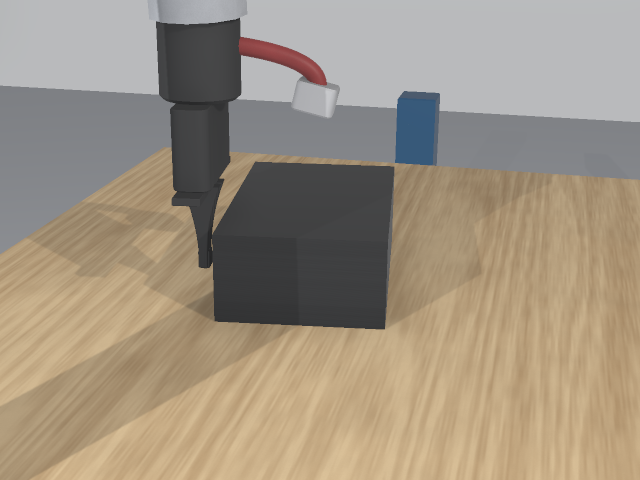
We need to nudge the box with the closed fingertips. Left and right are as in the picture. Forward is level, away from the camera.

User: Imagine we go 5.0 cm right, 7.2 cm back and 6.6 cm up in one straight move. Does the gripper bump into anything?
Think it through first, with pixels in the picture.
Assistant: Path of the gripper's tip: (205, 265) to (259, 217)
Height above the table: 2.9 cm to 9.5 cm
After 2.1 cm, a finger hits the box at (223, 216).
Answer: Yes
